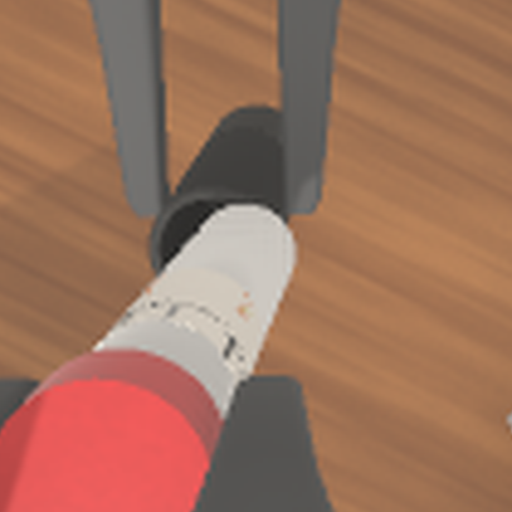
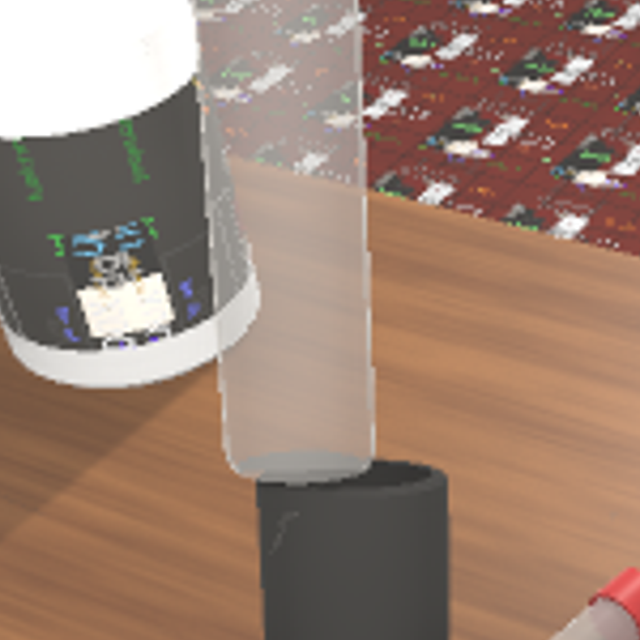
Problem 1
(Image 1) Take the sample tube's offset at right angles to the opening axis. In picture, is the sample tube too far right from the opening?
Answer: Yes
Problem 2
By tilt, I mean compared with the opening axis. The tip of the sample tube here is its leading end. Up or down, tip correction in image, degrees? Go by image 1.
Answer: Up 4°
